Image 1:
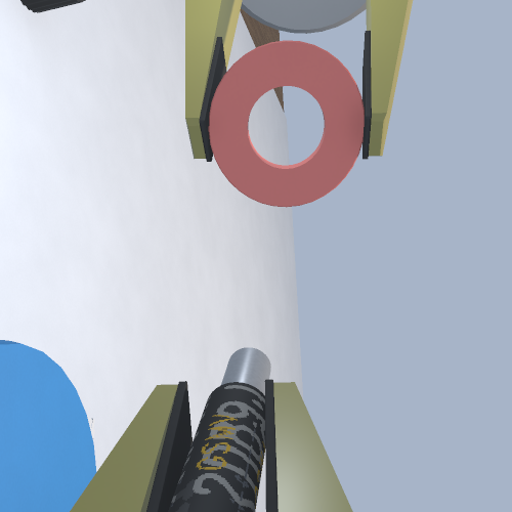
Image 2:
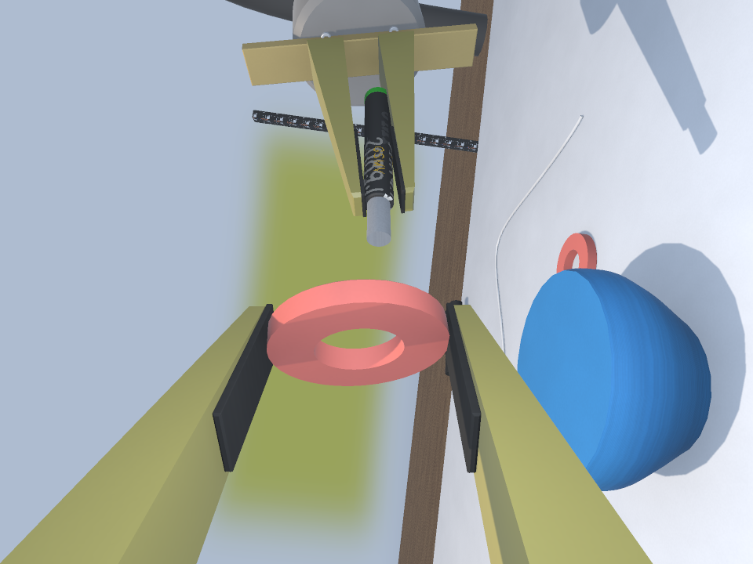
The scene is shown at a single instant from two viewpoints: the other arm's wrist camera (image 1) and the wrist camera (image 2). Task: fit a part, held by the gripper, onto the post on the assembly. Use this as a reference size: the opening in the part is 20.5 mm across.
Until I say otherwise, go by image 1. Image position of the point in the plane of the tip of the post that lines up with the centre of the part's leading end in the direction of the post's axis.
[265, 165]

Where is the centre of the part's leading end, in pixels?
[286, 128]

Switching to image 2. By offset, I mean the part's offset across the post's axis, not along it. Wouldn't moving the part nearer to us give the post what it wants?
No

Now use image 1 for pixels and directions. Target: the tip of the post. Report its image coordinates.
[249, 366]

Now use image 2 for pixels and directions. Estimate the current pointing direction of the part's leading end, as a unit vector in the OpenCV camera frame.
[-0.08, -0.82, 0.56]

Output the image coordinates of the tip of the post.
[378, 239]

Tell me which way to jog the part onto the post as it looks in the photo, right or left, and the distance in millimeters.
Right, 6 millimeters

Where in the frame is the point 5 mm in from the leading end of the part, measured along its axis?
[359, 348]

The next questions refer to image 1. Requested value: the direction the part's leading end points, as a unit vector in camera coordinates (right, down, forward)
[-0.05, 0.46, -0.89]

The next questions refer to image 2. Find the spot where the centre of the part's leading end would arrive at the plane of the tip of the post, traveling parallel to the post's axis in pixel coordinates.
[361, 155]

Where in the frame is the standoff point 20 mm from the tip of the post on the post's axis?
[379, 283]

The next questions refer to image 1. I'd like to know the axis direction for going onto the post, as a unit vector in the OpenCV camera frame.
[-0.12, 0.45, -0.88]

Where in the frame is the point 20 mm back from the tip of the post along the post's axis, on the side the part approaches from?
[259, 329]

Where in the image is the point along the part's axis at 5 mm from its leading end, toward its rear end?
[286, 126]

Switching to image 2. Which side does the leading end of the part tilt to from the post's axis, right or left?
Left

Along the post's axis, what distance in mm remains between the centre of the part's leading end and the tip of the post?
59 mm

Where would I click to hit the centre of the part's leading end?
[358, 328]
